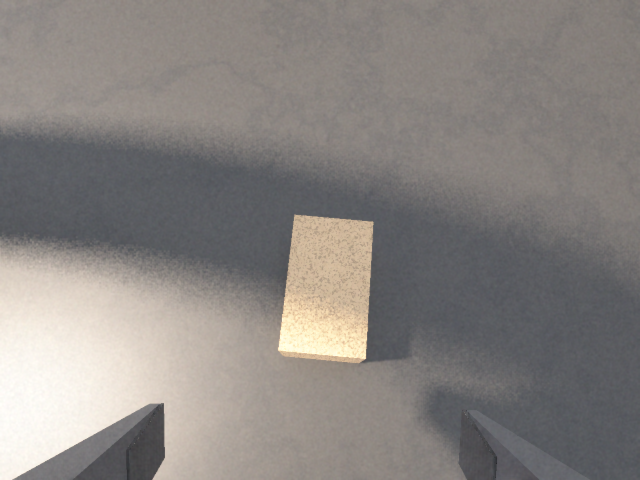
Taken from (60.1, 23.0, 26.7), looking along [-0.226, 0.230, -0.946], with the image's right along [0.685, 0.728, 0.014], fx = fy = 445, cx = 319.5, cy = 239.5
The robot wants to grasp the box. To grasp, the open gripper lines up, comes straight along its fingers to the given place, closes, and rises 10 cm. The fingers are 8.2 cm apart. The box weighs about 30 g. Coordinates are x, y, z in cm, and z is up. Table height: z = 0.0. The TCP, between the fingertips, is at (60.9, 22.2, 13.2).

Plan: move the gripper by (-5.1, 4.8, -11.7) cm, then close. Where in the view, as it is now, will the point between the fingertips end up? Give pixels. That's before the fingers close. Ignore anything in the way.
(313, 283)

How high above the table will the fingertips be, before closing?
1.6 cm

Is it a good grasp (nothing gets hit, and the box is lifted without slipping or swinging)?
Yes

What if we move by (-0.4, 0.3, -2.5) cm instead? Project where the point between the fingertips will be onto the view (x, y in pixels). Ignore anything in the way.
(312, 409)

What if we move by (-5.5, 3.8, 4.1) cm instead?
(271, 145)
